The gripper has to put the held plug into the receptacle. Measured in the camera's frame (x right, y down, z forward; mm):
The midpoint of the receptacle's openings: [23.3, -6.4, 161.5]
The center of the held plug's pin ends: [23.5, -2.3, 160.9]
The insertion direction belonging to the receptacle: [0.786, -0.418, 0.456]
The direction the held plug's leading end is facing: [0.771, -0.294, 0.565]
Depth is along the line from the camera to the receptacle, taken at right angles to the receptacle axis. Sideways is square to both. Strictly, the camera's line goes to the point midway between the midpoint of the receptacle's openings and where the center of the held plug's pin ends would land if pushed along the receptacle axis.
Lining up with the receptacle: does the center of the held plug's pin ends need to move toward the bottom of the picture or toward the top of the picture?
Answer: Up

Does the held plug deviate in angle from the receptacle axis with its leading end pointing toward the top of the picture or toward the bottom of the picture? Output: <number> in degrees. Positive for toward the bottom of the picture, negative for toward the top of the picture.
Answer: 5

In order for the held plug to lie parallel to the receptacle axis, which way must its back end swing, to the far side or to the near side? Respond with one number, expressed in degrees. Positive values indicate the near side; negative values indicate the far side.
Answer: -8
